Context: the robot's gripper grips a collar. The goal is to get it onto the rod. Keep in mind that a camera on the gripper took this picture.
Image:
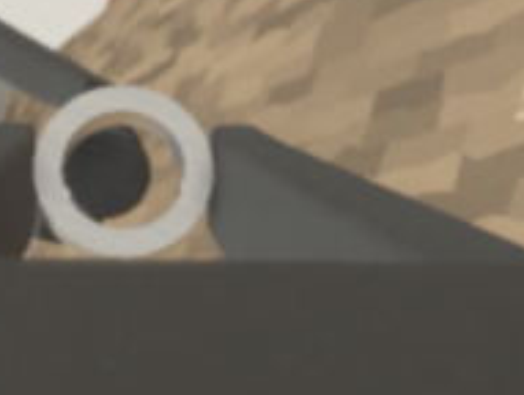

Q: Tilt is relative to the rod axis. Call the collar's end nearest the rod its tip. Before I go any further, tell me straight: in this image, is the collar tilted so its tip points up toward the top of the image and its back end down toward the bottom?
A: No
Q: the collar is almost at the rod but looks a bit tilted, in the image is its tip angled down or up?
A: its tip is angled down.
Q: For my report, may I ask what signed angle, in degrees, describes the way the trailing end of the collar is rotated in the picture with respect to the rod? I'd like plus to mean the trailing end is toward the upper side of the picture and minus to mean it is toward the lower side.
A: +22°
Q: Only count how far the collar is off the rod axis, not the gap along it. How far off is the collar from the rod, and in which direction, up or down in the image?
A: 1.8 mm up
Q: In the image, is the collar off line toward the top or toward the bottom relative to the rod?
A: Toward the top
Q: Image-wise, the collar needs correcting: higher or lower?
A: Lower
